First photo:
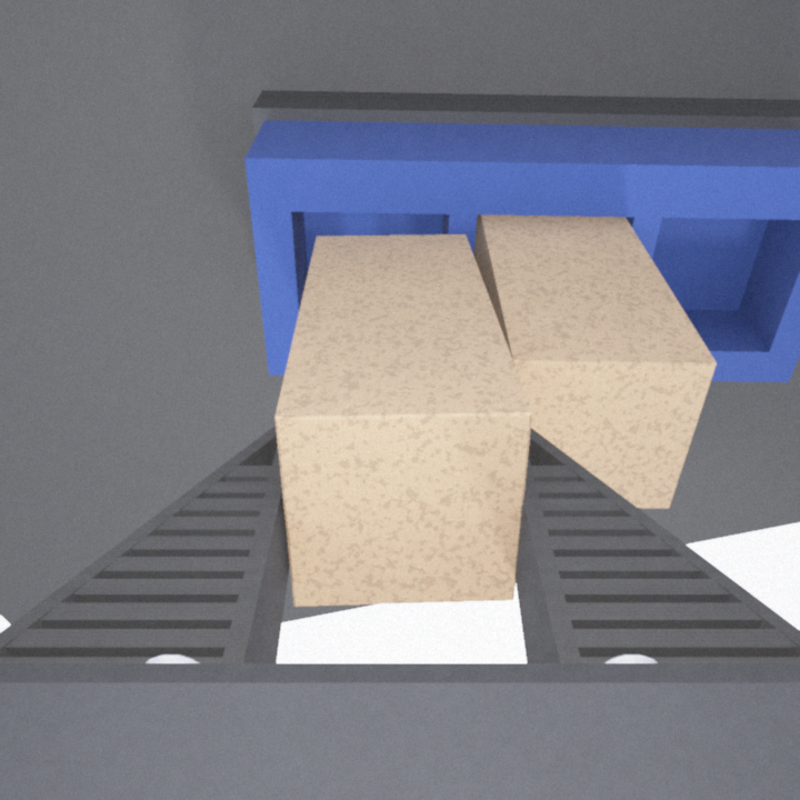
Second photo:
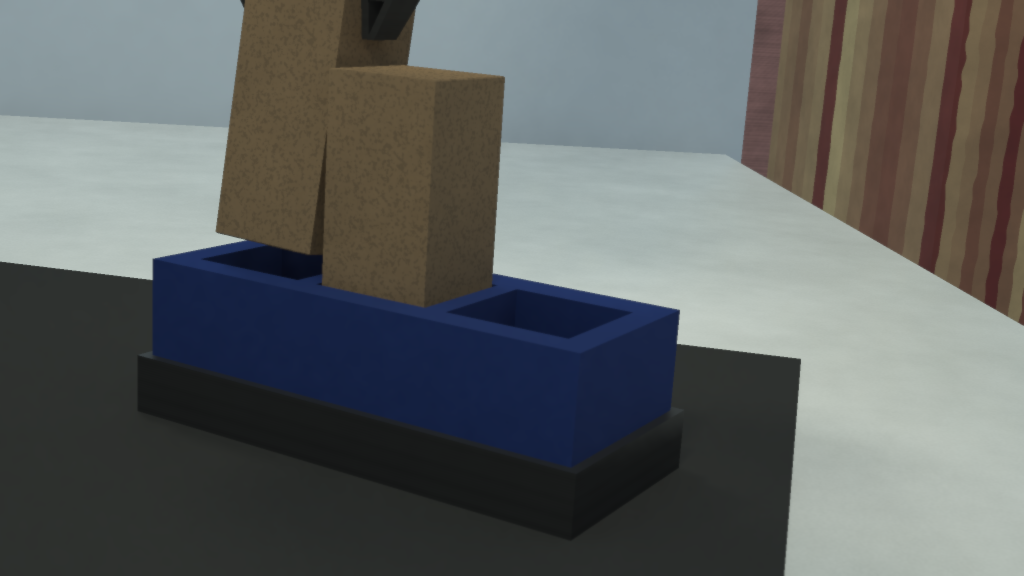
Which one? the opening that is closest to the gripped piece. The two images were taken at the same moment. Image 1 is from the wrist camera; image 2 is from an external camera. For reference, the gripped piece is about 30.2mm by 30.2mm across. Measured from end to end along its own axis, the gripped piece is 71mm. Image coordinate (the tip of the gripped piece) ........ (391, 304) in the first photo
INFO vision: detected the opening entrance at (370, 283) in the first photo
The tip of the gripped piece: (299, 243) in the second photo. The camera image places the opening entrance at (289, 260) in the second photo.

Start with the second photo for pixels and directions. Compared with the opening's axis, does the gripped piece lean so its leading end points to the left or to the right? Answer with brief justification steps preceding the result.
Leading end at (299, 243)
50 mm back along its center line: (325, 48)
If it were straight, that would be at (305, 46)
The difference has a component of 21.1 px to the right
At about 4.03 px/mm, that's 21.1 / 4.03 = 5.2 mm
Its rear end leans asin(5.2 / 50) = 6° that way, so its leading end points to the left
Final answer: left

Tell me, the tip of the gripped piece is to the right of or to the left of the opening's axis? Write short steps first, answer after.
Leading end at (299, 243), opening at (289, 260)
Gap along the axis ≈ 5.5 mm
Pushed straight in, it lands at (298, 263)
Its miss has a component of 9.2 px to the right
Scale that way ≈ 3.89 px/mm
Offset = 9.2 / 3.89 = 2.4 mm
Final answer: right

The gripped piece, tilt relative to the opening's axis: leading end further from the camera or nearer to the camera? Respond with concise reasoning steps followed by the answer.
If it were straight, the gripped piece would be seen about 78° from end-on
It's seen about 83° from end-on
Its rear end leans 83 - 78 = 5° further from the camera, so its leading end points nearer to the camera
Final answer: nearer

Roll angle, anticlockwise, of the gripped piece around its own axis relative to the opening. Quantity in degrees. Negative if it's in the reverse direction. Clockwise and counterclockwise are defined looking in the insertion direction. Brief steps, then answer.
Across its leading end, its midline runs from (254, 232) to (346, 254)
Matched to the opening, that would run from (254, 232) to (345, 254)
So it's rolled about 1° anticlockwise
Final answer: 1

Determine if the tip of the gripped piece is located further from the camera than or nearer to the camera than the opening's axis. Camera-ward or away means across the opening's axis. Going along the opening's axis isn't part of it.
nearer

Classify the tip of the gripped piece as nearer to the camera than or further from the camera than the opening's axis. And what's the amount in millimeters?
4.4 mm nearer
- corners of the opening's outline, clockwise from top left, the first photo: (291, 211), (449, 214), (441, 347), (301, 345)
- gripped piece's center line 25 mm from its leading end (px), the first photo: (394, 356)
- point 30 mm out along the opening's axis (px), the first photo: (365, 360)
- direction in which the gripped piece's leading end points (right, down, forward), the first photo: [-0.03, -0.48, 0.87]
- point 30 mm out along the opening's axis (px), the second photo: (292, 145)
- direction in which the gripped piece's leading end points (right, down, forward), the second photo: [-0.16, 0.98, 0.13]
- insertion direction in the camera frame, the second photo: [-0.06, 0.97, 0.23]
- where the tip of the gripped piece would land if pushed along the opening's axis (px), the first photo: (392, 291)

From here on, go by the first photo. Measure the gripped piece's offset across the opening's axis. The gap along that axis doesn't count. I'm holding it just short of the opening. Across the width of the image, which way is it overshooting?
To the right.

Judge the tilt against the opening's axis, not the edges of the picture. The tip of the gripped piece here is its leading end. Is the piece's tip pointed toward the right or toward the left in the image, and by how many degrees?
Toward the left, 2°

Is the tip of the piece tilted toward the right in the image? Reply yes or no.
no
